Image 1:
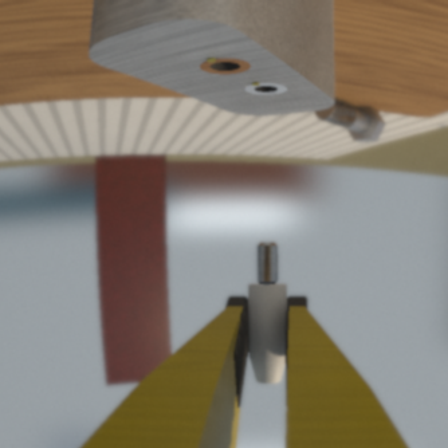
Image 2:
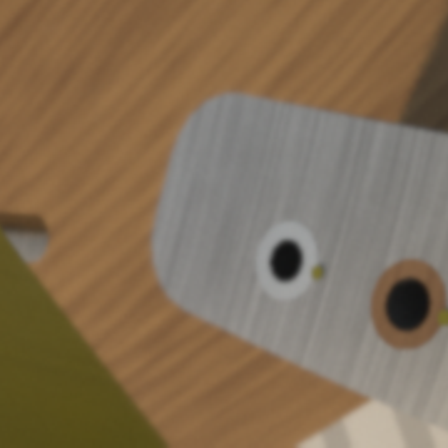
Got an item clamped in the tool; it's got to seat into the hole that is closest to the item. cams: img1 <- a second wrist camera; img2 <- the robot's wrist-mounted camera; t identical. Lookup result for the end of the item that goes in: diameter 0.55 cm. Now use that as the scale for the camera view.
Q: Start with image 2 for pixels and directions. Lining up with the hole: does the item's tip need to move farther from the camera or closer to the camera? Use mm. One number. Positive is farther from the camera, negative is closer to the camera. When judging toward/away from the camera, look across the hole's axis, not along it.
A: -1.8
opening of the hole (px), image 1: (266, 89)
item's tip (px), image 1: (267, 242)
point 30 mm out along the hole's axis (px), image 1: (266, 201)
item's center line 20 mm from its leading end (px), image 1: (267, 318)
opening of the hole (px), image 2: (286, 260)
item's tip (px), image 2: (38, 238)
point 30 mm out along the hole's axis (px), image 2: (120, 254)
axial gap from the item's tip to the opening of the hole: 40.6 mm
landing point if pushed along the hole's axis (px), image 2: (277, 252)
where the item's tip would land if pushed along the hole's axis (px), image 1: (267, 91)
